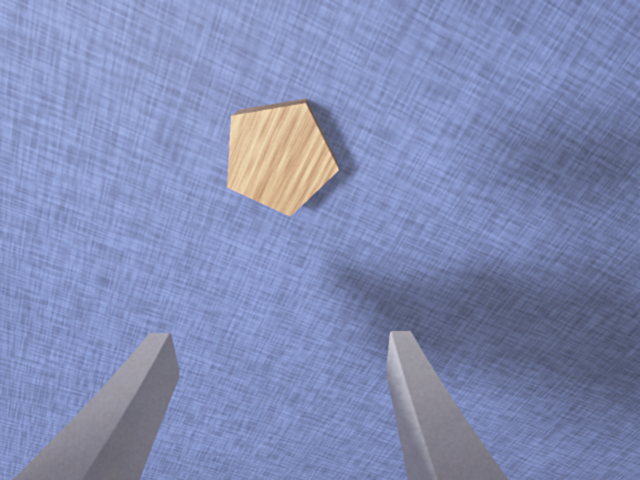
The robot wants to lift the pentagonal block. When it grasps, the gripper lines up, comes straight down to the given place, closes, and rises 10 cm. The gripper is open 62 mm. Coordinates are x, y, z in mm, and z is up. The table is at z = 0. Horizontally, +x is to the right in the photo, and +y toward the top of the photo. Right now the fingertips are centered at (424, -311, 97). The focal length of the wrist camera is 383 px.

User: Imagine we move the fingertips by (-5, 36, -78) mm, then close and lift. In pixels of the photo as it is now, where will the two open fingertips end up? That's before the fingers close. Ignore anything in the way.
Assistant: (209, 163) and (352, 163)

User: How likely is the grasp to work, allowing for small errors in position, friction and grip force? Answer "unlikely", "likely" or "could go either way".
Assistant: could go either way
